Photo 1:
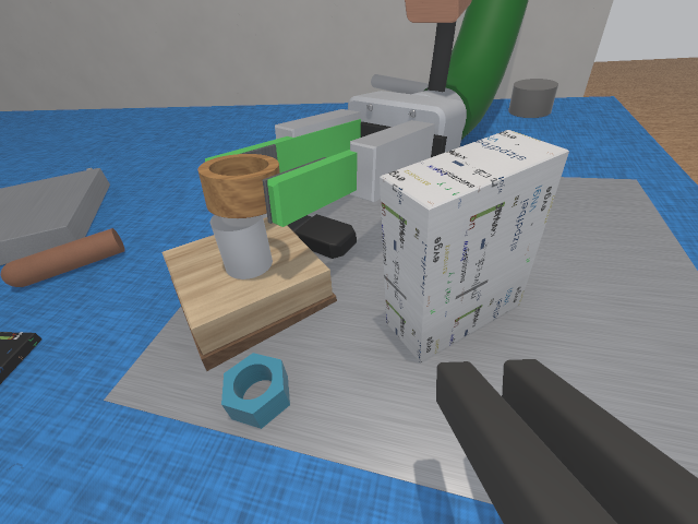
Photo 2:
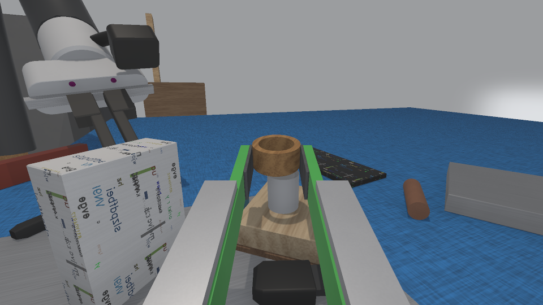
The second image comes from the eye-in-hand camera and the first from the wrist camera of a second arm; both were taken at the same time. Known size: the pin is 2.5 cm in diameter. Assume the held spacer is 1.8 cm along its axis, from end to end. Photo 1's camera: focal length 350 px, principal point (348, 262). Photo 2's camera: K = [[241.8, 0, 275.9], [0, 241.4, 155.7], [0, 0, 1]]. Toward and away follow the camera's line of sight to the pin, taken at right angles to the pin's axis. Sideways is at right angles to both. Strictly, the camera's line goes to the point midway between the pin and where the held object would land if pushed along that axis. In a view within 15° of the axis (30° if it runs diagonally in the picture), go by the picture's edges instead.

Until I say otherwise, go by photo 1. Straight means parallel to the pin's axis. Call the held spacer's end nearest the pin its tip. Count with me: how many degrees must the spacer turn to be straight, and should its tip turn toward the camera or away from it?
3 degrees, away from the camera.

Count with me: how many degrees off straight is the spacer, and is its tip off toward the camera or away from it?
3 degrees, toward the camera.

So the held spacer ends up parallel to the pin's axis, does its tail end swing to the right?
no
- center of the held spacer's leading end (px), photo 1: (245, 202)
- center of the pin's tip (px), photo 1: (236, 217)
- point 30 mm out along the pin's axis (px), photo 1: (220, 158)
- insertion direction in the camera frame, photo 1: [0.04, 0.78, 0.62]
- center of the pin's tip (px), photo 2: (283, 172)
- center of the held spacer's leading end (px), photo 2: (276, 165)
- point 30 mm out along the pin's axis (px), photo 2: (283, 135)
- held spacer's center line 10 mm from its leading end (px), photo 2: (276, 153)
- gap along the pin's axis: 8 mm
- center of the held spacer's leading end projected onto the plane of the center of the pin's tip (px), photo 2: (276, 174)
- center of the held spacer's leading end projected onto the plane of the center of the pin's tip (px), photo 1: (249, 217)
